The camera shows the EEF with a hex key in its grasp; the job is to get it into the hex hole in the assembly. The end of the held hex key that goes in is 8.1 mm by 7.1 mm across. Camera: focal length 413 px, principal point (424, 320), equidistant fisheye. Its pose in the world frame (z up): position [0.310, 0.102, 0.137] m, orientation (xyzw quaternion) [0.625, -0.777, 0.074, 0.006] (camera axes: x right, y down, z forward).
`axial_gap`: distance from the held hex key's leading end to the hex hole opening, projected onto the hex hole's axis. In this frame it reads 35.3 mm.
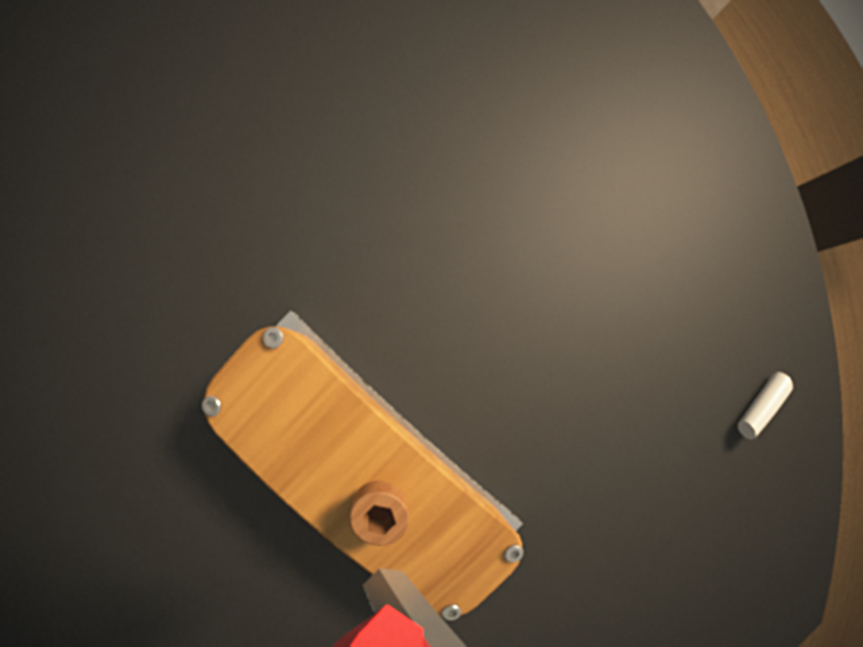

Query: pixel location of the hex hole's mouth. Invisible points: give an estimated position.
(379, 520)

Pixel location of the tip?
(386, 587)

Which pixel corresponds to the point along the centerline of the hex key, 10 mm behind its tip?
(401, 611)

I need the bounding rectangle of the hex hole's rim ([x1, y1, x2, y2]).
[362, 505, 395, 534]

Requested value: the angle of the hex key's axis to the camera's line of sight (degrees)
25 deg

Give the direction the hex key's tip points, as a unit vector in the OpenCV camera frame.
[-0.29, 0.24, 0.92]

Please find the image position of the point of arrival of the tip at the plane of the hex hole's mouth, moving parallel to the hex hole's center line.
(384, 515)

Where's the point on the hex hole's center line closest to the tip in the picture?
(379, 593)

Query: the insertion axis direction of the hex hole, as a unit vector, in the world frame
[0.00, 0.00, -1.00]

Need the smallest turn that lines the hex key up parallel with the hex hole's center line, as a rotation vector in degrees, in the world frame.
[-13, -6, 0]

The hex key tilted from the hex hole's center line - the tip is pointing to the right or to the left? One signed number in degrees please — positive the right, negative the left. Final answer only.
-11

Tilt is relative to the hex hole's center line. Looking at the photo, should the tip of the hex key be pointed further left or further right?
It should be pointed further right.

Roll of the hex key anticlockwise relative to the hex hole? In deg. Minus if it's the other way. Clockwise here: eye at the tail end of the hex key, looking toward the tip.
0

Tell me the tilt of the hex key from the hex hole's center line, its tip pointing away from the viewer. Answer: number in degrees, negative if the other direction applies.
+8

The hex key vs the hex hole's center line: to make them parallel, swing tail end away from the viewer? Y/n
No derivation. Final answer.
Yes

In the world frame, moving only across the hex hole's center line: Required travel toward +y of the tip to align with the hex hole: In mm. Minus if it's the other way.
+1.4

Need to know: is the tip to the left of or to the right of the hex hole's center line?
Right

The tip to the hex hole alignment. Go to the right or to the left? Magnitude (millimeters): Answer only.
Left, 1.2 mm
